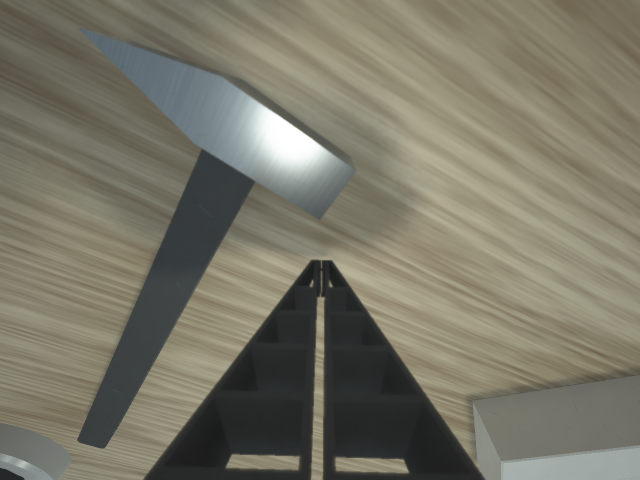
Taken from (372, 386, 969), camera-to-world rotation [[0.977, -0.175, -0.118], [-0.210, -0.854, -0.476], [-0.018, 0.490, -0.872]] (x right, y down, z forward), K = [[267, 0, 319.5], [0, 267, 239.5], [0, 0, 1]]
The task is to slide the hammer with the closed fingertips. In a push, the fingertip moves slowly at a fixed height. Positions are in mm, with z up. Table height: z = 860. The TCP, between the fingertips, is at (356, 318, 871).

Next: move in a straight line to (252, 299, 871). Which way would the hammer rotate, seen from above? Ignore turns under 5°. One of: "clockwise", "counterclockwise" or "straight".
clockwise
